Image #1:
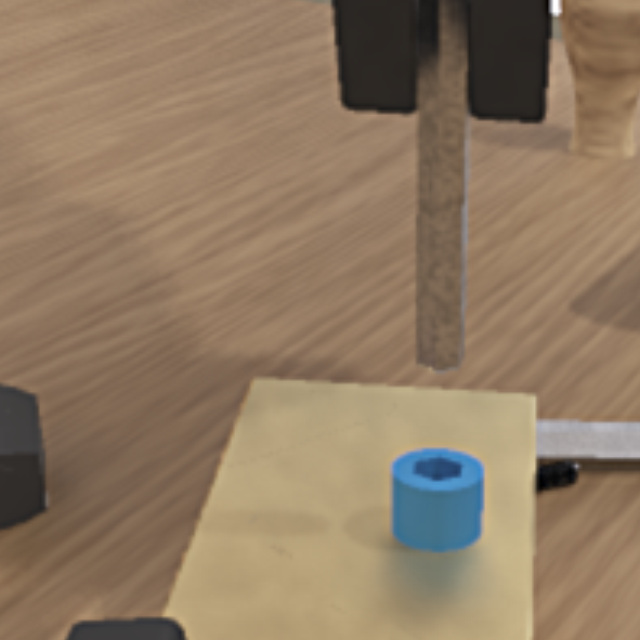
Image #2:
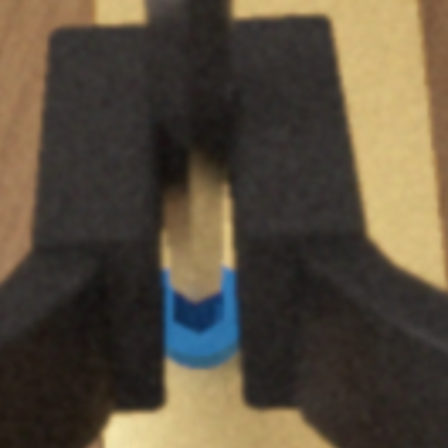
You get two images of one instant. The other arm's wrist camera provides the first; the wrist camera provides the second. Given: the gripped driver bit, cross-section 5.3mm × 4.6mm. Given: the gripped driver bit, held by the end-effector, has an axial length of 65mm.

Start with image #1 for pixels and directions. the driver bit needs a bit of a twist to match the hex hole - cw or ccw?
ccw
